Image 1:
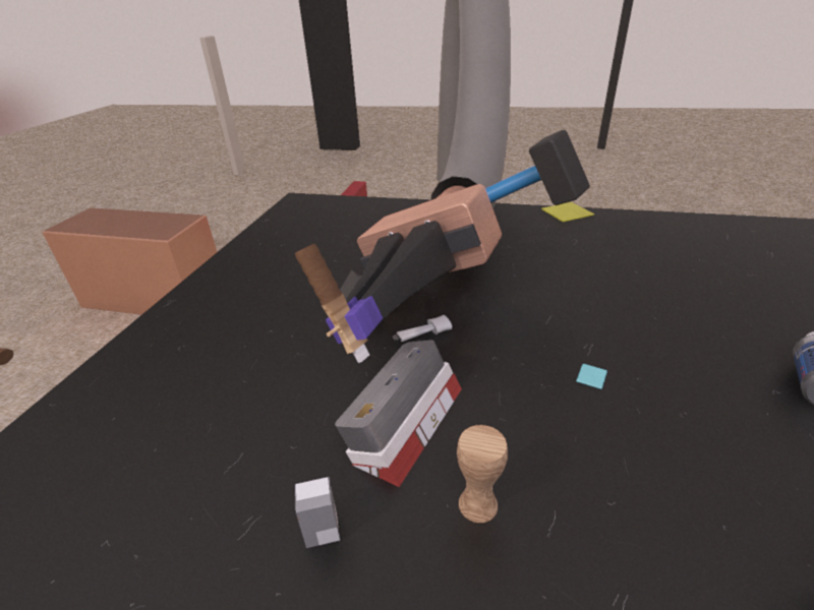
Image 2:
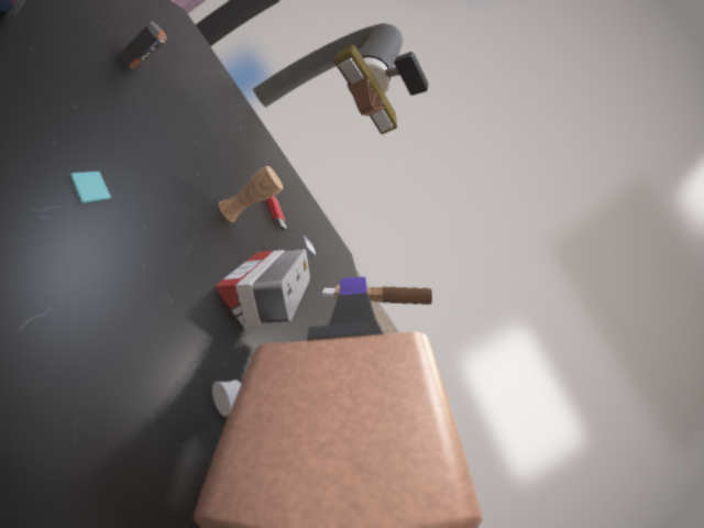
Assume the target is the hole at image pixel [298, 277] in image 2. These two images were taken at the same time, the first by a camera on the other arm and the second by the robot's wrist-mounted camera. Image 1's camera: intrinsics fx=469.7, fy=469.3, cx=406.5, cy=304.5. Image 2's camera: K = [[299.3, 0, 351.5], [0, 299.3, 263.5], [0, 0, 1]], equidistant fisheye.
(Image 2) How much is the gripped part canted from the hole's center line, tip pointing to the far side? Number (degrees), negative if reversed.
3

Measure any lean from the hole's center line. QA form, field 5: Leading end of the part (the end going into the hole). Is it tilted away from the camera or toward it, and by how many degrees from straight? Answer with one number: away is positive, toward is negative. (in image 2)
3°

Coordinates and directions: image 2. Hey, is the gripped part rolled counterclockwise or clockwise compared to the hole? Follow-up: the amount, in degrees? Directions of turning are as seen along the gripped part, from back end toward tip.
1 degree counterclockwise

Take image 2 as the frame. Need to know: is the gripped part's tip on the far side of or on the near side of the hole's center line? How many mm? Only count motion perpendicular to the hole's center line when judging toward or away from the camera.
4.1 mm to the far side

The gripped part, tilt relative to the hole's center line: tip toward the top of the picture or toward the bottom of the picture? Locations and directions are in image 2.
Up

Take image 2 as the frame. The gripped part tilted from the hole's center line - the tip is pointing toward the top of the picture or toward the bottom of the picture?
Up

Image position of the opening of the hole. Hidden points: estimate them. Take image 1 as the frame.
(390, 379)

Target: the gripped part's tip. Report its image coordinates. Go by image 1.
(364, 358)

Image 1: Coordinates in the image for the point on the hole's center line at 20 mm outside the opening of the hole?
(376, 352)

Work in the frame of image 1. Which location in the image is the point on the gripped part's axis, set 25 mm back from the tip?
(344, 322)

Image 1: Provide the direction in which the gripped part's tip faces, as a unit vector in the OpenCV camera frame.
[0.44, 0.88, 0.19]

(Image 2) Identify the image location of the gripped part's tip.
(323, 291)

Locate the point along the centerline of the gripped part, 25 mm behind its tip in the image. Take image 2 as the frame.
(359, 293)

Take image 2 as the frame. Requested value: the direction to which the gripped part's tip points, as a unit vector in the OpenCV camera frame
[-0.99, -0.04, 0.10]

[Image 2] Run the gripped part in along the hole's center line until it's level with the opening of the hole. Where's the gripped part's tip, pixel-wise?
(301, 293)

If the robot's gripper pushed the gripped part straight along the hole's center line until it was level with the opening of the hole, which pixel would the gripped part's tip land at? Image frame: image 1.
(375, 380)

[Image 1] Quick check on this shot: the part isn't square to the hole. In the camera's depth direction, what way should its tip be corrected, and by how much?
Away from the camera, 9°

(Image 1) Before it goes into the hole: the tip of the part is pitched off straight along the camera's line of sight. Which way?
Toward the lens

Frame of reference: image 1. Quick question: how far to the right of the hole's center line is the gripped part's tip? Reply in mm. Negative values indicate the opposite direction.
-8.2

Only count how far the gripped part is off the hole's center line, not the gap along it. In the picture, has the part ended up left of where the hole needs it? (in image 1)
Yes
